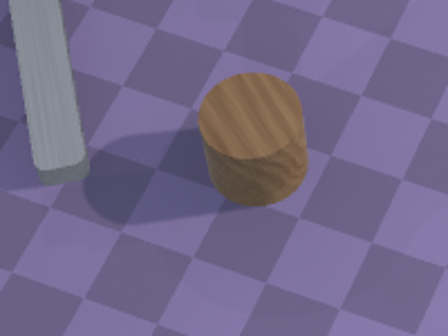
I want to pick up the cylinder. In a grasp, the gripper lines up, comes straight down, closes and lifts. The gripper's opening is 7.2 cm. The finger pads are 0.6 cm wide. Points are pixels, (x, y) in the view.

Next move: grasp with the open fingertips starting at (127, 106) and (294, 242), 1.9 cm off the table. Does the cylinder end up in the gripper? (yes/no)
no
